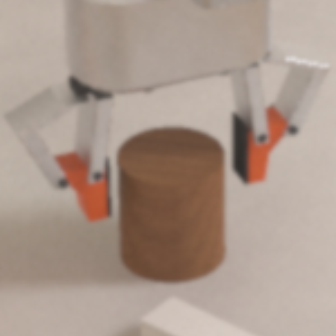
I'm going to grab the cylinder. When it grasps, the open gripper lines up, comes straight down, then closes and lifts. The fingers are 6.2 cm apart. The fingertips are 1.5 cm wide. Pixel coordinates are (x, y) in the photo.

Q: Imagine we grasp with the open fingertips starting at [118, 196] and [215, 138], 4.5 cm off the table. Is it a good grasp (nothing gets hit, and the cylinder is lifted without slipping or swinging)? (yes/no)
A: yes
